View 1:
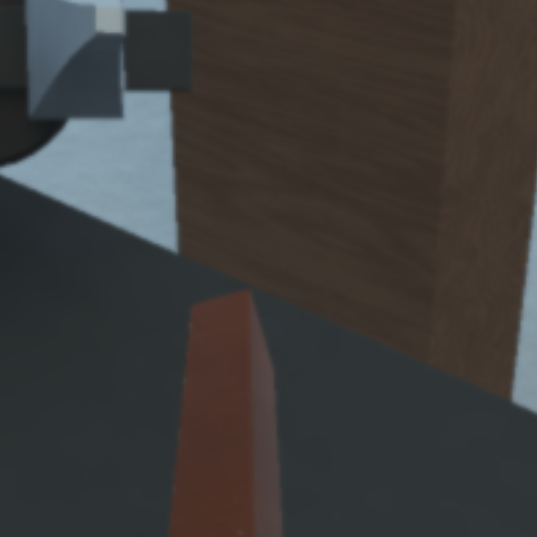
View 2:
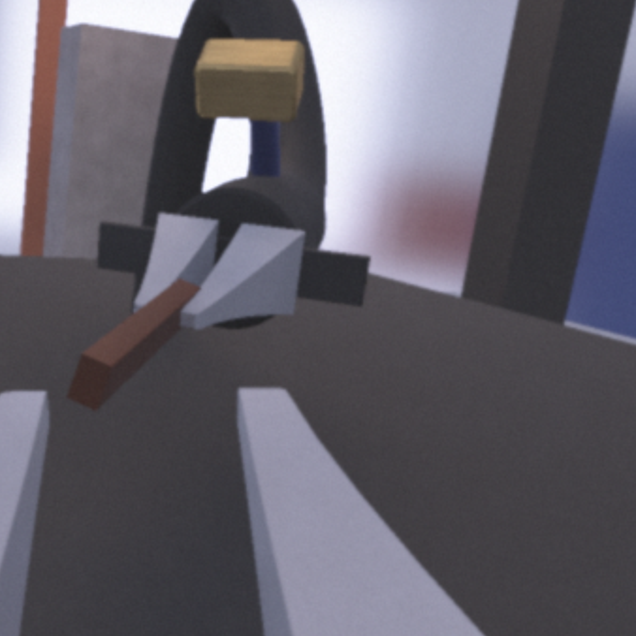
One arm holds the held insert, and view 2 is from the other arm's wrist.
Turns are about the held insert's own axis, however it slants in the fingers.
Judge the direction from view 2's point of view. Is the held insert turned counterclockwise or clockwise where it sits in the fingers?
clockwise
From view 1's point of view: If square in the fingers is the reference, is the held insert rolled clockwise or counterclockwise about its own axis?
counterclockwise
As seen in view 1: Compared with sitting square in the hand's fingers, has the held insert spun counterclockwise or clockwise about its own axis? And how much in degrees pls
15 degrees counterclockwise
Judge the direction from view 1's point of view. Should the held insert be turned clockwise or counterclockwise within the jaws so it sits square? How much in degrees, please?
15 degrees clockwise
